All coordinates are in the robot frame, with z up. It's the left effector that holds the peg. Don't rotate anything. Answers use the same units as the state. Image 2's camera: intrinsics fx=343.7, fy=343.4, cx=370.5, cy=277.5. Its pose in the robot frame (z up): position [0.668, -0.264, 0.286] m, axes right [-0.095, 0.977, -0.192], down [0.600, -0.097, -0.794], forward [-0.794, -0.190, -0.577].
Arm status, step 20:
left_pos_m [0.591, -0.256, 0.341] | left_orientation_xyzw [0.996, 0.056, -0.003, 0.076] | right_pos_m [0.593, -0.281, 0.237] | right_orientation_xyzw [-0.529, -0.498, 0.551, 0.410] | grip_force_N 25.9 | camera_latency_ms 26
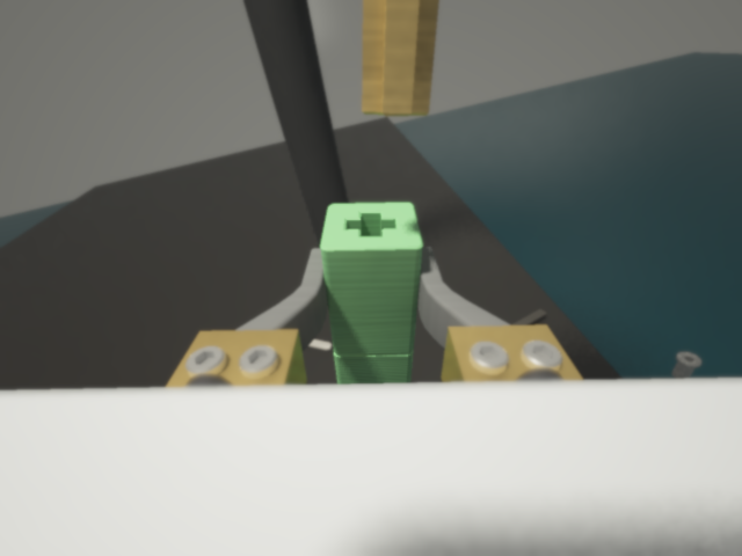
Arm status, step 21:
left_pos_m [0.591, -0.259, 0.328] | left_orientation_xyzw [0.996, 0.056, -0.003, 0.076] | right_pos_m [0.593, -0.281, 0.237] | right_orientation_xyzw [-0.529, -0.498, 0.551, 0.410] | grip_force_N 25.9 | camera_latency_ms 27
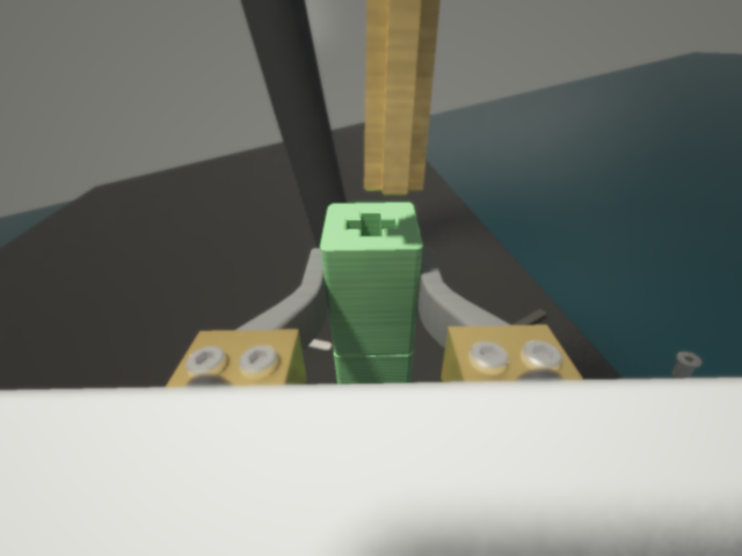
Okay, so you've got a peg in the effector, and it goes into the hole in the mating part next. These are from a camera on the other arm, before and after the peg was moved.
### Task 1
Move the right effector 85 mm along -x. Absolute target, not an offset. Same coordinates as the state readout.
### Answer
[0.508, -0.281, 0.237]
